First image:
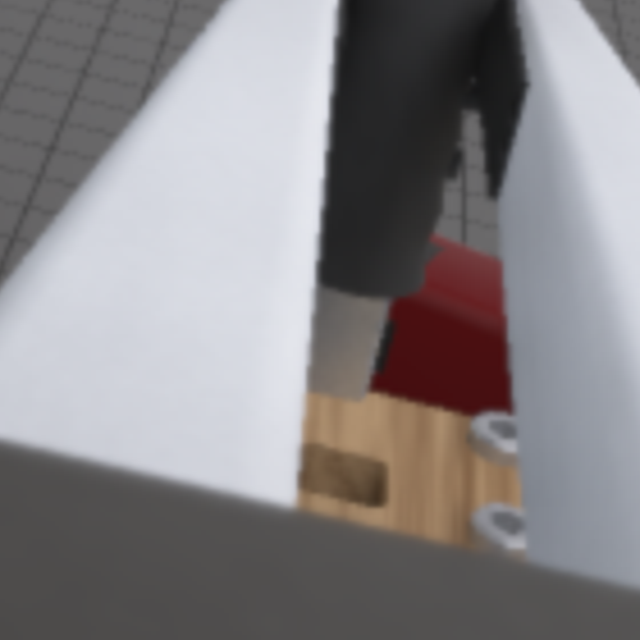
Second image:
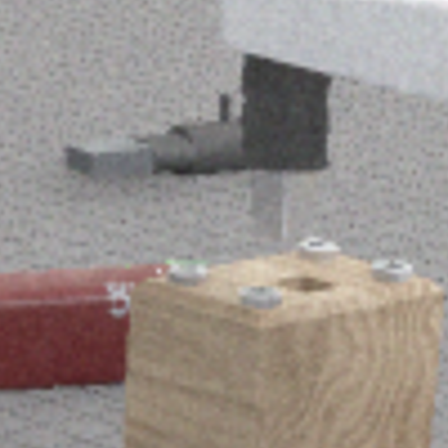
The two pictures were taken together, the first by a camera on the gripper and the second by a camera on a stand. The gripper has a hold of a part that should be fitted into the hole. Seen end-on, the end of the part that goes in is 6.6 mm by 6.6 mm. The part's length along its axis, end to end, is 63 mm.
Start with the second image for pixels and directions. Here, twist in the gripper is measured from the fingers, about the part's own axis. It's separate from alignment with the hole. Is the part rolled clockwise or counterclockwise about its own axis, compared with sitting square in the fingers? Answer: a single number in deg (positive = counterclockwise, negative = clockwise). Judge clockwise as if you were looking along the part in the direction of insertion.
+4
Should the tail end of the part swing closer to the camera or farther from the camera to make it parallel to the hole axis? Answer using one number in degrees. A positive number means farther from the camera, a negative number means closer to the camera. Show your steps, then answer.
If it were straight, the part would be seen about 77° from end-on
It's seen about 78° from end-on
Its tail end leans 78 - 77 = 1° farther from the camera, so its tip points closer to the camera
So: -1
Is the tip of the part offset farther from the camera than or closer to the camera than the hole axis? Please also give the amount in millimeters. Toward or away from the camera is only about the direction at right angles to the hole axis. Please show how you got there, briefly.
The second image: tip at (281, 236), hole at (304, 283)
The first image: tip at (322, 376), hole at (340, 473)
Let g be the gap along the axis, d the offset away from the second image's camera, and s the offset to the right in the second image
s ≈ -3.7 mm
In the second image it looks 6.4 mm out along the axis: 0.97 g + 0.24 d = 6.4
In the first image it looks -3.4 mm across the axis (right is positive): 0.67 d + 0.74 s = -3.4
Solving: g = 6.8 mm, d = -1.0 mm
So: closer, 1.0 mm
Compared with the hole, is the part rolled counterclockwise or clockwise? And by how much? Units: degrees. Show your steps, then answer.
Across its tip, its midline runs from (263, 232) to (300, 239)
Matched to the hole, that would run from (264, 232) to (298, 239)
So it's rolled about 5° counterclockwise
So: counterclockwise, 5°
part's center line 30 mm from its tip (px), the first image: (411, 22)
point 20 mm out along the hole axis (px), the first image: (401, 250)
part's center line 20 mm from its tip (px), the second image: (285, 92)
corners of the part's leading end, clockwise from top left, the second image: (247, 236), (278, 229), (315, 236), (284, 243)
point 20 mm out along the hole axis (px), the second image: (315, 143)
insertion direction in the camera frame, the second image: [-0.03, 0.94, 0.33]
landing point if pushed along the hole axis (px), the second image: (277, 283)
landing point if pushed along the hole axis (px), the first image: (302, 450)
